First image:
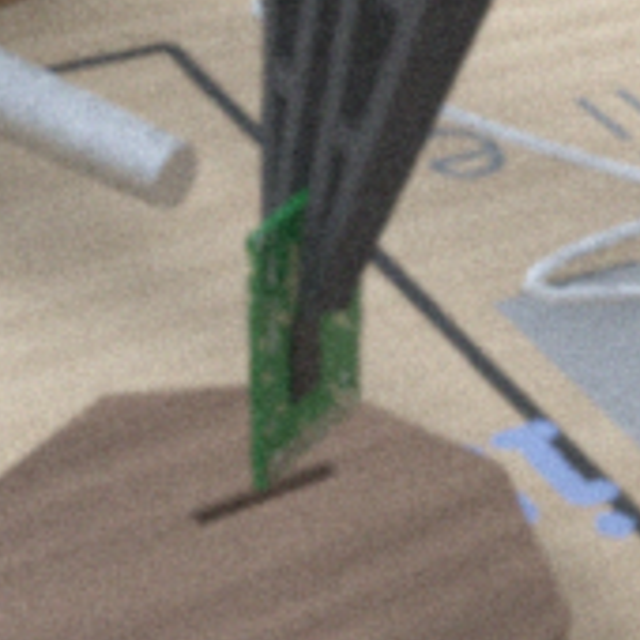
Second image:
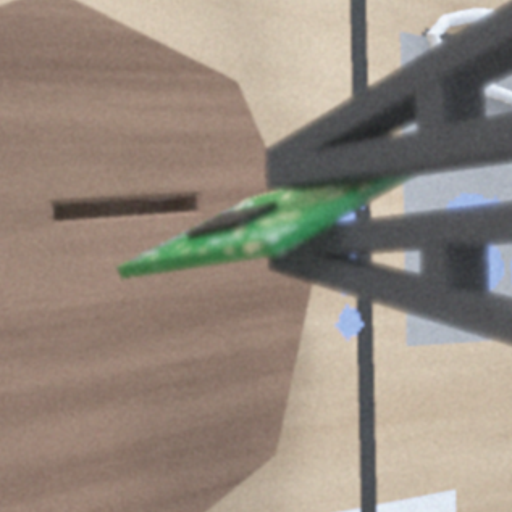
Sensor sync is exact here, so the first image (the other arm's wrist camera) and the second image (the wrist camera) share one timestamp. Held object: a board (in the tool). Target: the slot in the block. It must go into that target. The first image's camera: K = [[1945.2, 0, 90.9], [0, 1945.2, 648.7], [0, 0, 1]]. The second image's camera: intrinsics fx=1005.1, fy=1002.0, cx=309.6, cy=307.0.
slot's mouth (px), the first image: (267,492)
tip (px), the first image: (307,445)
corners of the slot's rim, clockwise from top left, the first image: (192,513), (330,461), (340,471), (201,523)
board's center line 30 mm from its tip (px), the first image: (307,236)
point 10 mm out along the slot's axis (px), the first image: (273,429)
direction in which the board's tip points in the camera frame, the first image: [0.08, 0.71, 0.70]
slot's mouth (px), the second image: (130,207)
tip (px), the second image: (187,237)
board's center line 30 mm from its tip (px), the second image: (323,208)
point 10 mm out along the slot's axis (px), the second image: (170,200)
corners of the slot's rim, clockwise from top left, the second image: (53,203), (198,195), (200,211), (56,221)
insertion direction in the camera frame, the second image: [-0.62, 0.01, 0.78]
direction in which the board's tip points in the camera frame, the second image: [-0.55, 0.04, 0.83]
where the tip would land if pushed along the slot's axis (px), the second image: (147,242)
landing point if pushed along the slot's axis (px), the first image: (300,508)
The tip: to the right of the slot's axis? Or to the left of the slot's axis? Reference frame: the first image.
right
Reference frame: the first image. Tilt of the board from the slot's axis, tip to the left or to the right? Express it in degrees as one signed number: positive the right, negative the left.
5
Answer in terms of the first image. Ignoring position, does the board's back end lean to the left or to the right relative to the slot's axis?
left
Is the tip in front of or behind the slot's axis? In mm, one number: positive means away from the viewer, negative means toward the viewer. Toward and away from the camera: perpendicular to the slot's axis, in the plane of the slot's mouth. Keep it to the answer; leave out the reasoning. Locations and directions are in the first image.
-2.5
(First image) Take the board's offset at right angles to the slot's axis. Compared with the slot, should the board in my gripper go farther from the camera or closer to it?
It should go farther from the camera.
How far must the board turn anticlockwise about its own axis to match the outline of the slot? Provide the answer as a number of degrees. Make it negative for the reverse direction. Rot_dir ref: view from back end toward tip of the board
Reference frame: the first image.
-20
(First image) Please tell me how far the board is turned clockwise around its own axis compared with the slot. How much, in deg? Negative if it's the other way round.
-20
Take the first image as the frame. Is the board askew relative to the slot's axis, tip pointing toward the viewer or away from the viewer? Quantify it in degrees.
away, 1 deg
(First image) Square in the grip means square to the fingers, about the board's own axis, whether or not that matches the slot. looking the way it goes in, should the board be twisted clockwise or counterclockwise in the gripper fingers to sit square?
clockwise
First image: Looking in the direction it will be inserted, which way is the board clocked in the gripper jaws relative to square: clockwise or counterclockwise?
Counterclockwise
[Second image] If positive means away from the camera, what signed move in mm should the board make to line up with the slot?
-1.6 mm
